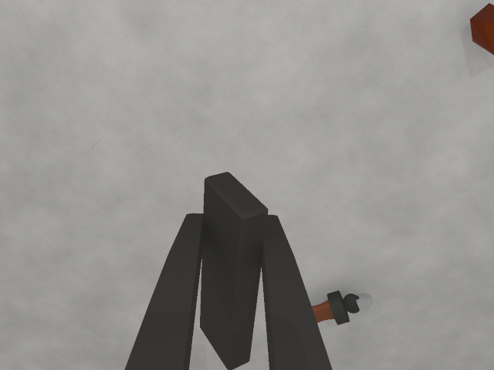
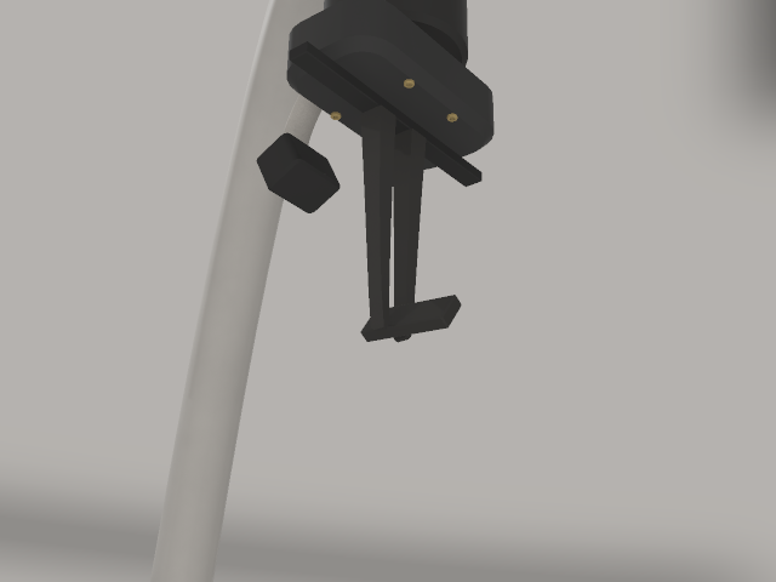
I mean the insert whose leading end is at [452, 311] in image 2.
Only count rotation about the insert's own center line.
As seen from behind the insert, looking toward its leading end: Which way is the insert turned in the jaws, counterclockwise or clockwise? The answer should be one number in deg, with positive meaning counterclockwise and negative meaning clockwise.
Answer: 31
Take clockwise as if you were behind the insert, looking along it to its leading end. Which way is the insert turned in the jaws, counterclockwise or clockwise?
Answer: Counterclockwise
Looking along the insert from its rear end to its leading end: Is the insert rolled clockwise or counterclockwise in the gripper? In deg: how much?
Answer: 31° counterclockwise
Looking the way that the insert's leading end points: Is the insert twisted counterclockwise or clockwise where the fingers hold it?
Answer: Counterclockwise
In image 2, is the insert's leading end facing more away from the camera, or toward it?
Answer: Toward
